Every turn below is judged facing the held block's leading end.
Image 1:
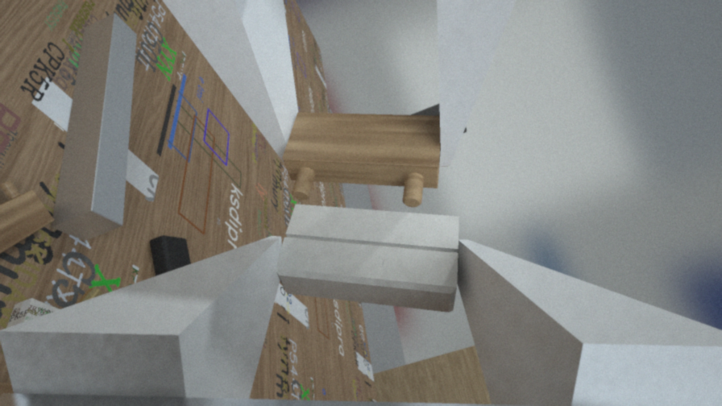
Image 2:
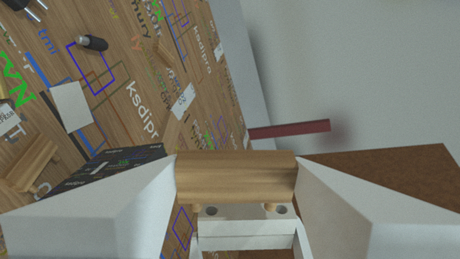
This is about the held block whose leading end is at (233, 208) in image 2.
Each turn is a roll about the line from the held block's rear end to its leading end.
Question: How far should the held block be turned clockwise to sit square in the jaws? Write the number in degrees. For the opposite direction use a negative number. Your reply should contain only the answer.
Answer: -3
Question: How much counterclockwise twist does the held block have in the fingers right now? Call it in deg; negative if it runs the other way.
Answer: -3
